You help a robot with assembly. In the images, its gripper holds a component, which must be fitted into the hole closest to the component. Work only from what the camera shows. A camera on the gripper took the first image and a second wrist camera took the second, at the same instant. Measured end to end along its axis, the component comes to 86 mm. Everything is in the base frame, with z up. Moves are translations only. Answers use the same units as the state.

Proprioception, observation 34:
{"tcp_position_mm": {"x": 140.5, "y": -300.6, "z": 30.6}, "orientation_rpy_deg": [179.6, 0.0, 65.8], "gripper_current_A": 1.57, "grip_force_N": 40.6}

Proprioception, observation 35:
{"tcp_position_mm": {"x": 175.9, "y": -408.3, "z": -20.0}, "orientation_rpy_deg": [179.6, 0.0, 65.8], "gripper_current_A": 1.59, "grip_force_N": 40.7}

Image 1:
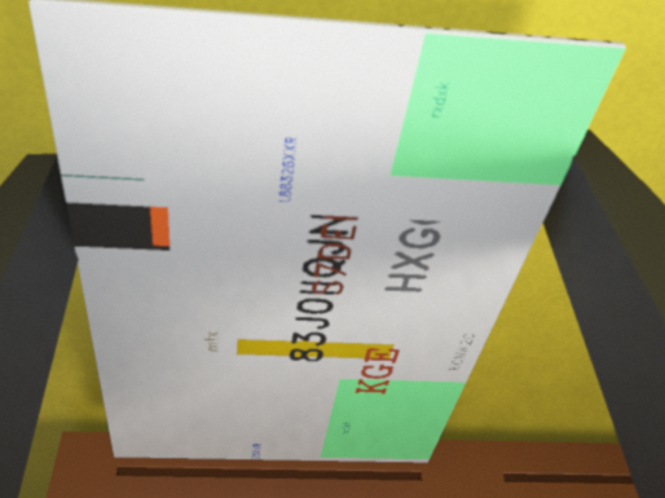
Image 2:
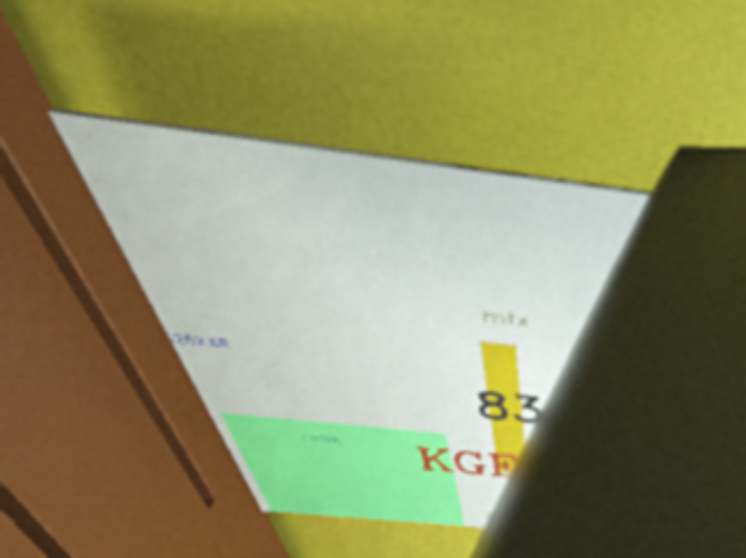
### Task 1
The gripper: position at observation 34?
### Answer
{"x": 140.5, "y": -300.6, "z": 30.6}
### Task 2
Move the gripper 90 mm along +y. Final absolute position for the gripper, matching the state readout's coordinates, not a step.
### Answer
{"x": 175.9, "y": -318.3, "z": -20.0}
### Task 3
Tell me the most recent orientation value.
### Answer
[179.6, 0.0, 65.8]
